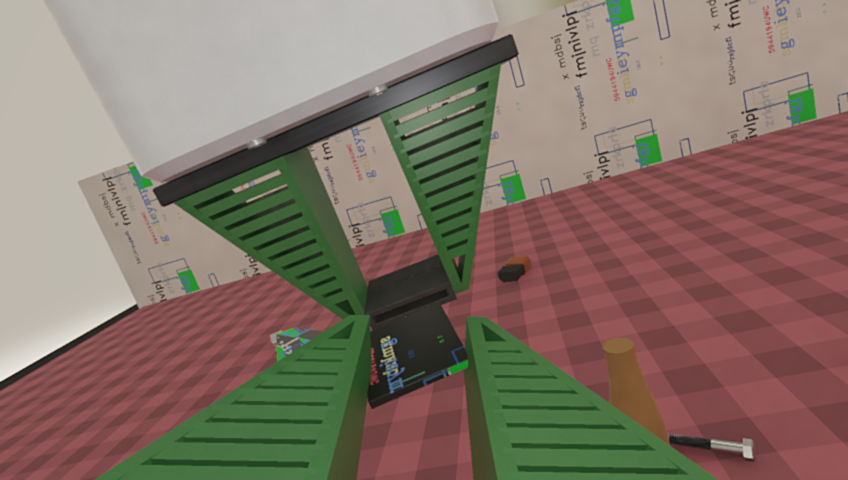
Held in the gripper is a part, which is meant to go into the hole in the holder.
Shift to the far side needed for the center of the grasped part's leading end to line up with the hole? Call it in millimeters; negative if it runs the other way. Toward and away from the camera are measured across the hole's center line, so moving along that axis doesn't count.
2.3

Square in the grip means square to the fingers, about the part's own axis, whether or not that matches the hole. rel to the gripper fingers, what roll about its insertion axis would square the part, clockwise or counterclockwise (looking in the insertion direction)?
clockwise

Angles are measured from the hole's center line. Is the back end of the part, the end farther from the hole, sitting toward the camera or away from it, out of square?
Toward the camera

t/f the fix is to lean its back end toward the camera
false

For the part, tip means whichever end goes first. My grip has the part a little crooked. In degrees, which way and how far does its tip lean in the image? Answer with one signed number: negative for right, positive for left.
8°

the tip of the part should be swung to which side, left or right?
right

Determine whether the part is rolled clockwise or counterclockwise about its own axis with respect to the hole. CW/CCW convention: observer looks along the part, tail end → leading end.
clockwise

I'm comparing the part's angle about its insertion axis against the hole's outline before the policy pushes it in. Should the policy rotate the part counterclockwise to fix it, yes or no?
Yes.

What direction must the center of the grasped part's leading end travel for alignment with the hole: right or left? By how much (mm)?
right, 2.7 mm

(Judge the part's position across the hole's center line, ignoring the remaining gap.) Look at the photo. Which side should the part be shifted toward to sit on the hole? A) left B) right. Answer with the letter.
B

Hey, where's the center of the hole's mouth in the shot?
(410, 307)

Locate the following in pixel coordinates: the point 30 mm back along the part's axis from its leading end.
(419, 378)

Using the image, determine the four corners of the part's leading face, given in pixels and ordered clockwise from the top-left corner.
(360, 335), (439, 301), (441, 308), (363, 341)

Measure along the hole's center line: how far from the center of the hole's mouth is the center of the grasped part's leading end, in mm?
12.2 mm

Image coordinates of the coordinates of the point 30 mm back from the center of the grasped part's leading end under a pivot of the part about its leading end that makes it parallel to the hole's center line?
(401, 391)

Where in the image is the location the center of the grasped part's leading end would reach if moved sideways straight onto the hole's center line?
(411, 328)

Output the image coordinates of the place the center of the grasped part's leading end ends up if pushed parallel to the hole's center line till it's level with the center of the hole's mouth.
(401, 300)
